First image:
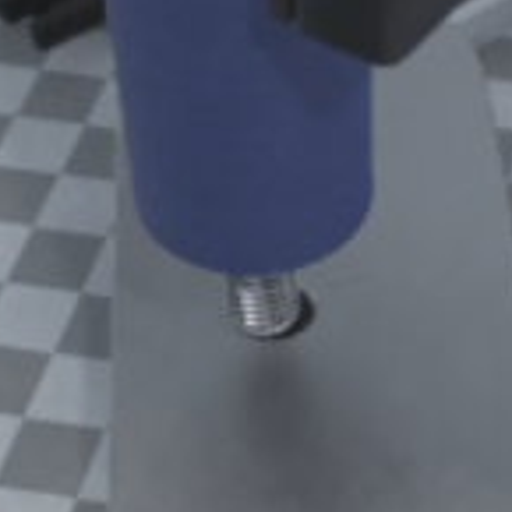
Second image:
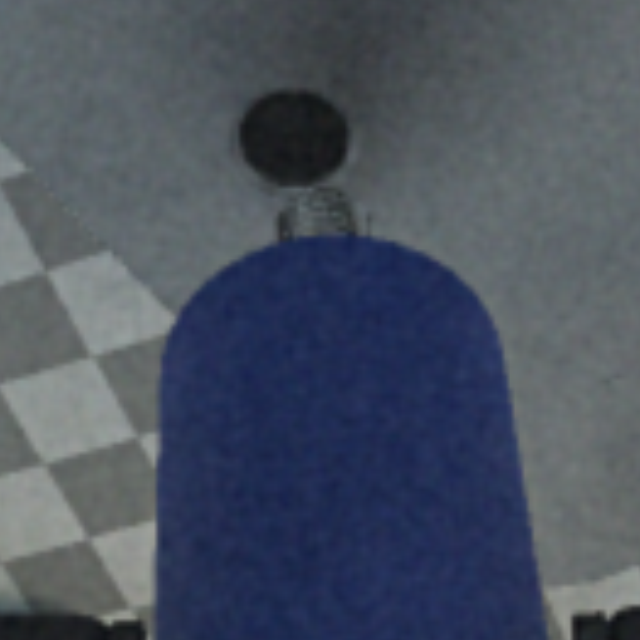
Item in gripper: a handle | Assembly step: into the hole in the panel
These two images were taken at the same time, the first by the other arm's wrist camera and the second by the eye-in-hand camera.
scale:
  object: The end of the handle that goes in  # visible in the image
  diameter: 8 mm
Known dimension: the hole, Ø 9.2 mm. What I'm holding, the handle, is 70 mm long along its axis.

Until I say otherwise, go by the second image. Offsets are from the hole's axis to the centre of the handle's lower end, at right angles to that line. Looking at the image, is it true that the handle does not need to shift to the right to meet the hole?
Yes
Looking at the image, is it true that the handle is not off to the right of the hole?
No
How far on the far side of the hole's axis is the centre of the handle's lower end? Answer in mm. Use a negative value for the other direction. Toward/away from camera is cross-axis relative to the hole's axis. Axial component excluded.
4
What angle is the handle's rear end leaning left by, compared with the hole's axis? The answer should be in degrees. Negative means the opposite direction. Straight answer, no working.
-4
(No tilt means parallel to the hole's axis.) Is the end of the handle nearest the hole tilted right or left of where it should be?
left
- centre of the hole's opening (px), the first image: (274, 307)
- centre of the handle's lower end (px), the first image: (264, 310)
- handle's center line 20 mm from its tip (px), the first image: (255, 189)
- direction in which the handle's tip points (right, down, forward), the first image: [-0.10, 0.61, 0.79]
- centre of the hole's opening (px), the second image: (293, 144)
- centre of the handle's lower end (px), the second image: (322, 227)
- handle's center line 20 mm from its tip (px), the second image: (332, 376)
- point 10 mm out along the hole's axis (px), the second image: (287, 210)
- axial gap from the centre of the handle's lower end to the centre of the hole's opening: 5 mm
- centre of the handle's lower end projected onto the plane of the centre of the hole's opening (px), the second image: (325, 191)
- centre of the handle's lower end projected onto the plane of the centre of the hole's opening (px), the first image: (269, 340)
